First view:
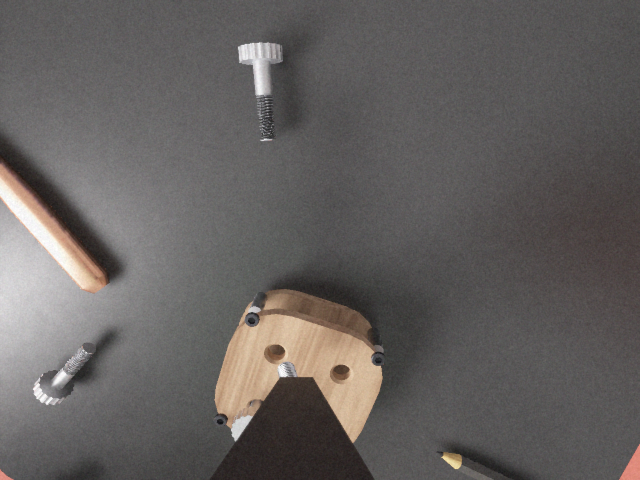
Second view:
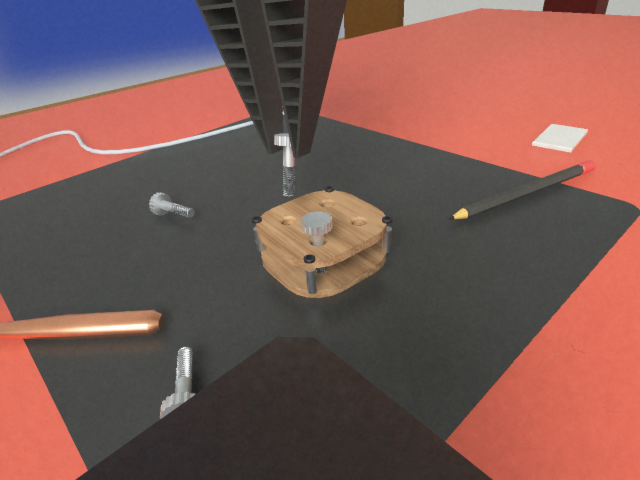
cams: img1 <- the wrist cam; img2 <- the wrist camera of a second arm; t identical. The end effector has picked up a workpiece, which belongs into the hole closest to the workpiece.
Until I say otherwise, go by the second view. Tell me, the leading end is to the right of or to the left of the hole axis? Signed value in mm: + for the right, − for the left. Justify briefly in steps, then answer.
Leading end at [288, 194], hole at [288, 220]
Gap along the axis ≈ 11.8 mm
Pushed straight in, it lands at [291, 214]
Its miss has a component of 3.8 px to the right
Scale that way ≈ 1.94 px/mm
Offset = 3.8 / 1.94 = 2.0 mm
Answer: 2.0
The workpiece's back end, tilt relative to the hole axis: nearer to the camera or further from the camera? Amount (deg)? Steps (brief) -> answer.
If it were straight, the workpiece would be seen about 62° from end-on
It's seen about 76° from end-on
Its back end leans 76 - 62 = 14° further from the camera, so its leading end points nearer to the camera
Answer: further, 14°
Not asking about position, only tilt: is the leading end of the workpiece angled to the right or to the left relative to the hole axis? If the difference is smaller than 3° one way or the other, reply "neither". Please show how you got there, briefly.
Leading end at [288, 194]
20 mm back along its center line: [288, 155]
If it were straight, that would be at [284, 158]
The difference has a component of 4.9 px to the right
At about 2.06 px/mm, that's 4.9 / 2.06 = 2.4 mm
Its back end leans asin(2.4 / 20) = 7° that way, so its leading end points to the left
Answer: left
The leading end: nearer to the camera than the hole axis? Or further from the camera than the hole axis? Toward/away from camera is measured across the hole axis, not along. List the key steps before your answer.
The second view: leading end at [288, 194], hole at [288, 220]
The first view: leading end at [286, 368], hole at [276, 353]
Let g be the gap along the axis, d the offset away from the second view's camera, and s the offset to the right in the second view
s ≈ 2.0 mm
In the second view it looks 12.8 mm out along the axis: 0.86 g + 0.51 d = 12.8
In the first view it looks 3.9 mm out along the axis: 0.56 g - 0.69 d + 0.47 s = 3.9
Solving: g = 11.8 mm, d = 5.3 mm
Answer: further
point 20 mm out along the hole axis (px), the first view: [267, 389]
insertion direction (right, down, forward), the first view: [0.04, -0.28, 0.96]
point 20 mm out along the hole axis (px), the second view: [283, 185]
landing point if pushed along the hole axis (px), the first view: [290, 349]
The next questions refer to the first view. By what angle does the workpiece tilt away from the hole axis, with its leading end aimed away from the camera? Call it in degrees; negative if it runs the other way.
7
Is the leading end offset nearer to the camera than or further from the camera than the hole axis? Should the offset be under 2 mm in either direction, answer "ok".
nearer
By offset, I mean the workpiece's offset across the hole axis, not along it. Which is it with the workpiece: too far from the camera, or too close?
Too close to the camera, 3.0 mm.
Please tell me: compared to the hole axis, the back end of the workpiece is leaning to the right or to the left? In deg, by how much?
right, 13°
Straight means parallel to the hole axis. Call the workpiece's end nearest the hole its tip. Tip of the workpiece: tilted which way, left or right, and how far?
13° to the left
